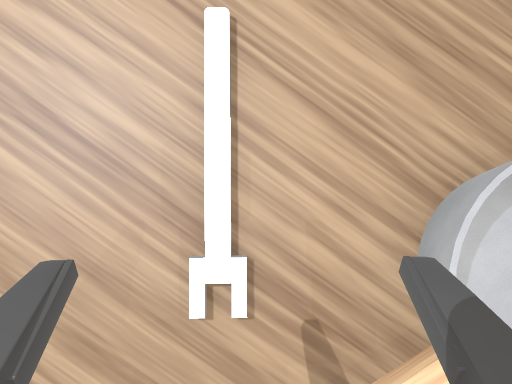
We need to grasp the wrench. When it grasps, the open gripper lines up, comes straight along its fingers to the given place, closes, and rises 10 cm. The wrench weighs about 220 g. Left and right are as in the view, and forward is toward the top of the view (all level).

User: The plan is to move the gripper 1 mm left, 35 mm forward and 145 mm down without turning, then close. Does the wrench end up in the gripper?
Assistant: Yes.

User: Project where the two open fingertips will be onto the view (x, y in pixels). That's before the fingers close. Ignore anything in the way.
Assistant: [175, 168] and [302, 168]

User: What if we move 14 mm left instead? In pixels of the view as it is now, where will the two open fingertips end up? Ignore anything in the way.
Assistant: [16, 267] and [343, 263]

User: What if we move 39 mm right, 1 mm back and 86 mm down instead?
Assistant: [244, 239] and [411, 237]

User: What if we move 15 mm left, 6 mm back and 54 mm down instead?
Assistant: [95, 260] and [302, 258]

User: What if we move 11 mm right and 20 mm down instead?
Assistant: [147, 255] and [413, 253]

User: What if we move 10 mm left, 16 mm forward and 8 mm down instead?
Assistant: [48, 195] and [348, 194]

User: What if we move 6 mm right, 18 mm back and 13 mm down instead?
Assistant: [120, 330] and [405, 325]
